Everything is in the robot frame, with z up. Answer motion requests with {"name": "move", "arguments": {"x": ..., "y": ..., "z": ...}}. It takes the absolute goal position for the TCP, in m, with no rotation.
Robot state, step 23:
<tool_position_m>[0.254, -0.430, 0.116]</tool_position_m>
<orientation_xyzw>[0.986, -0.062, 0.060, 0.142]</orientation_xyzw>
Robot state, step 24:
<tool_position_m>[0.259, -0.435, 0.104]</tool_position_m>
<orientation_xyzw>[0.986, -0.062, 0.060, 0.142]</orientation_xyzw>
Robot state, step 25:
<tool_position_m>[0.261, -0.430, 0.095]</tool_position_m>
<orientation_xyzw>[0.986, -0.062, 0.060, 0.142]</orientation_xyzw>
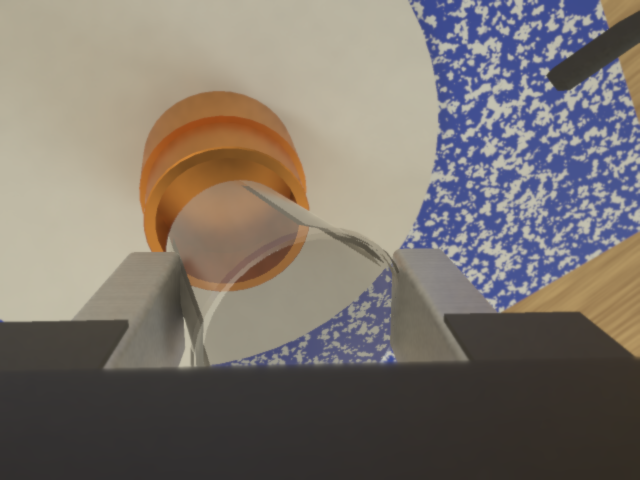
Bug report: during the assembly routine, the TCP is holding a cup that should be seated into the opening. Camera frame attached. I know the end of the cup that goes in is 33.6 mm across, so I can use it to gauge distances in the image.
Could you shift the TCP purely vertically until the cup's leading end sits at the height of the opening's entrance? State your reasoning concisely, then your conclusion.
Now at [0.261, -0.430, 0.095]
Move by [0.000, 0.000, -0.015]
x: 0.261 + 0.000 = 0.261
y: -0.430 + 0.000 = -0.430
z: 0.095 - 0.015 = 0.080
Final answer: {"name": "move", "arguments": {"x": 0.261, "y": -0.430, "z": 0.080}}
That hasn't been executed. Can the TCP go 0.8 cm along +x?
{"name": "move", "arguments": {"x": 0.269, "y": -0.430, "z": 0.095}}
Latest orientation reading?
[0.986, -0.062, 0.060, 0.142]
